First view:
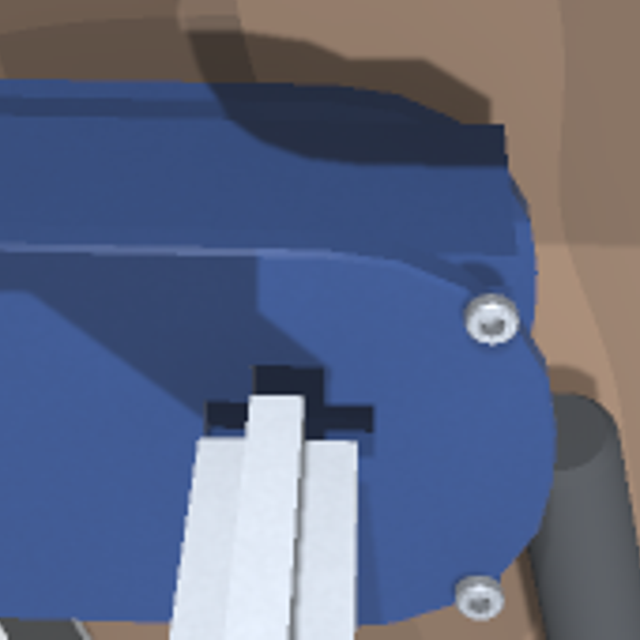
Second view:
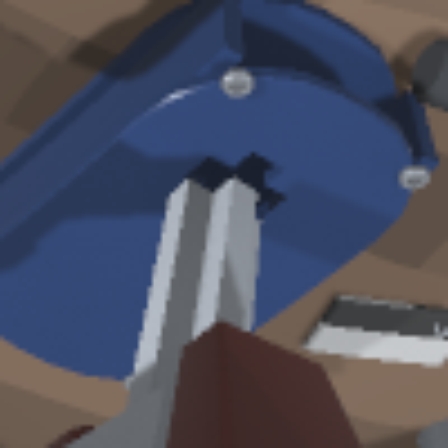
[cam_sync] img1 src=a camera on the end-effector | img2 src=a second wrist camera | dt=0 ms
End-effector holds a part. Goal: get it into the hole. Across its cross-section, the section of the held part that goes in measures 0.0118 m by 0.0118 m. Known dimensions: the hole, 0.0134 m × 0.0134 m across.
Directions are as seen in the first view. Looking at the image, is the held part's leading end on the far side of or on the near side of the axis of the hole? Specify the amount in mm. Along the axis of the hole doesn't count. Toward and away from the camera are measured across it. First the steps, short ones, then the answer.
The first view: tip at (278, 461), hole at (288, 429)
The second view: tip at (215, 209), hole at (235, 188)
Let g be the gap along the axis, d the offset away from the first view's camera, and s the offset to the right in the first view
s ≈ -0.6 mm
In the first view it looks 2.2 mm out along the axis: 0.75 g + 0.66 d = 2.2
In the second view it looks -2.7 mm across the axis (right is positive): 0.7 d + 0.71 s = -2.7
Solving: g = 5.8 mm, d = -3.2 mm
Answer: 3.2 mm to the near side
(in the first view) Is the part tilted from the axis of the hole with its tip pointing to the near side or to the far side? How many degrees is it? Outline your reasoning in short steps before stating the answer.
If it were straight, the part would be seen about 50° from end-on
It's seen about 42° from end-on
Its rear end leans 50 - 42 = 8° to the near side, so its tip points to the far side
Answer: 8° to the far side
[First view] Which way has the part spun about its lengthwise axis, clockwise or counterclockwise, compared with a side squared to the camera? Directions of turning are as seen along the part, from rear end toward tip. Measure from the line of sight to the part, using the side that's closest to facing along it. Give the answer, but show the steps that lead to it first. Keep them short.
Across its tip, its midline runs from (199, 459) to (357, 463)
Square to the camera, that would run from (199, 454) to (357, 468)
So it's rolled about 5° counterclockwise
Answer: Counterclockwise
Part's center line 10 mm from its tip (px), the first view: (269, 569)
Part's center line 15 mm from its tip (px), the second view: (204, 285)
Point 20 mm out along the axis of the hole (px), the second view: (240, 295)
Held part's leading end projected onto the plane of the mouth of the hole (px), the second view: (214, 180)
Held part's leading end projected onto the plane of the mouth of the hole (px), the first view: (282, 399)
